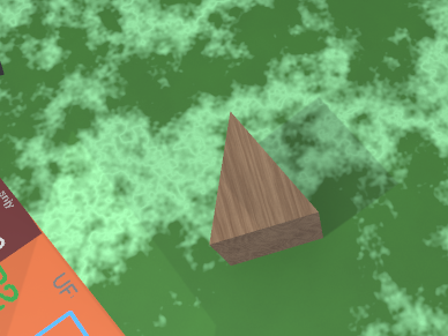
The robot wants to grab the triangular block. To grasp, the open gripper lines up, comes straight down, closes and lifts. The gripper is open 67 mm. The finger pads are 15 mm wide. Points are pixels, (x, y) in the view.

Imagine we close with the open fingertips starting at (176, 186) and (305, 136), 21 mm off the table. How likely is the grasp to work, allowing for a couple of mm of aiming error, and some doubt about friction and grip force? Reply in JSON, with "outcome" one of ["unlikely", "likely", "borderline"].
{"outcome": "likely"}
